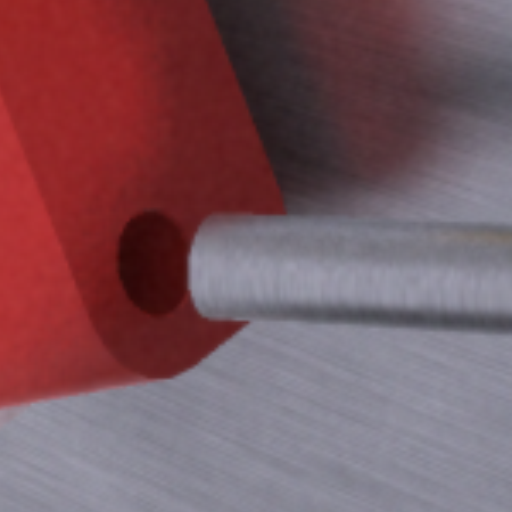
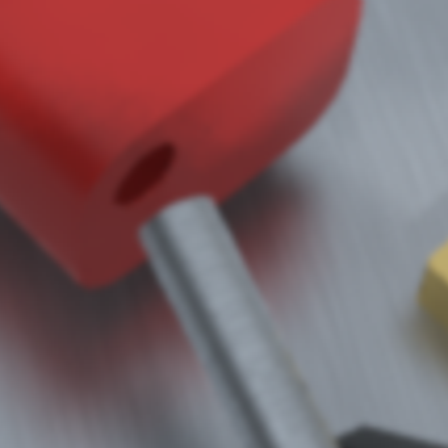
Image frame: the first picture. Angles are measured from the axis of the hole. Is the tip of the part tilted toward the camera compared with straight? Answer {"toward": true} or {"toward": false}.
{"toward": true}
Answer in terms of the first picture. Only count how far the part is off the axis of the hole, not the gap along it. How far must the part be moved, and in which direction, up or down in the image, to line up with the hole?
1.7 mm up
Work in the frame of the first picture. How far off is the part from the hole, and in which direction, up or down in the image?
1.7 mm down
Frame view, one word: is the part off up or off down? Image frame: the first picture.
down
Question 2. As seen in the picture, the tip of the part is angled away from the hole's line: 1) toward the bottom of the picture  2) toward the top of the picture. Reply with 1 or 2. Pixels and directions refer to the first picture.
2
